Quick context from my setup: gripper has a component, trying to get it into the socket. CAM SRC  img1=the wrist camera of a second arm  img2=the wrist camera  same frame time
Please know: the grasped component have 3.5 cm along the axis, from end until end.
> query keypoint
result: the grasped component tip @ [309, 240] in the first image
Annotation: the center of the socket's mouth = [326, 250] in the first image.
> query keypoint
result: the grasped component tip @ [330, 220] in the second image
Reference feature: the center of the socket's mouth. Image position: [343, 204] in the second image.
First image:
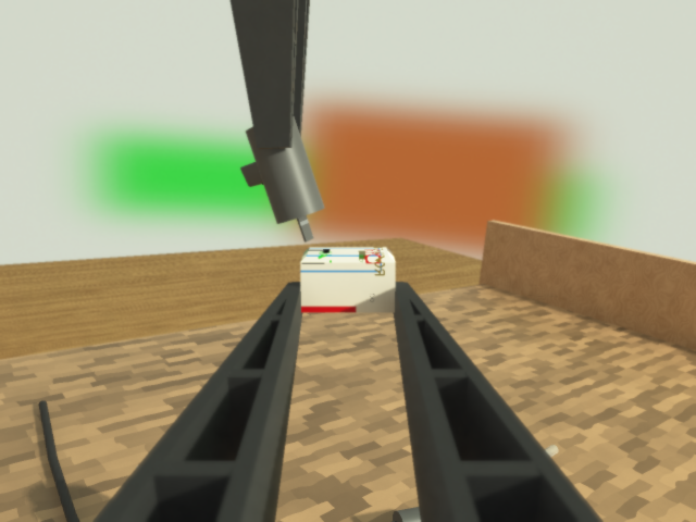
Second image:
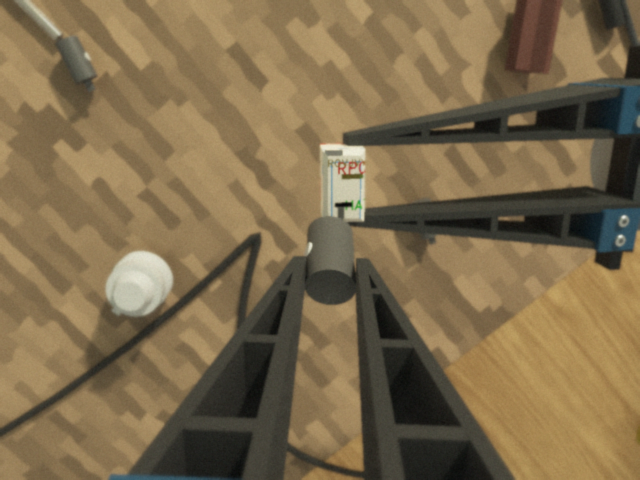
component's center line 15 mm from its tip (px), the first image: [292, 191]
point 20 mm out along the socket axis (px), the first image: [325, 180]
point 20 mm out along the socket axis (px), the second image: [349, 221]
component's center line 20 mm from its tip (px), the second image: [330, 256]
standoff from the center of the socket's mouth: 0.22 cm
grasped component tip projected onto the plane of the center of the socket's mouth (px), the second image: [329, 219]
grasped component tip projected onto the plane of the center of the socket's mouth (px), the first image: [309, 247]
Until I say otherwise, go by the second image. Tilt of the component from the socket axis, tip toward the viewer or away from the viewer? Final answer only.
toward
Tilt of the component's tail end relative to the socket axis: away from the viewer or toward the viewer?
away
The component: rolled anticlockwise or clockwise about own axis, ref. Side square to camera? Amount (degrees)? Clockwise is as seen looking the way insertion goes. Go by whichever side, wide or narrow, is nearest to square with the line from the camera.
21 degrees clockwise
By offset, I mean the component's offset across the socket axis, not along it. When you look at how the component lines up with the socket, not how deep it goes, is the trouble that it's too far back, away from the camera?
Yes
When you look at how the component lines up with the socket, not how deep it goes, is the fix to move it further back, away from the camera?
No
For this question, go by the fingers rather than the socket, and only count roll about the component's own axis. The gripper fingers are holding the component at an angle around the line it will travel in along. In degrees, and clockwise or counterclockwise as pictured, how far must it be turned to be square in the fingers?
20 degrees, counterclockwise
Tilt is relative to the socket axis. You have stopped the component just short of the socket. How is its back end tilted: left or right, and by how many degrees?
Left, 9°
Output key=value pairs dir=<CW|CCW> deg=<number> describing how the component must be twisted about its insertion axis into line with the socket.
dir=CCW deg=21
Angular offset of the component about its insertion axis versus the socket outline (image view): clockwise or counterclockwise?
clockwise
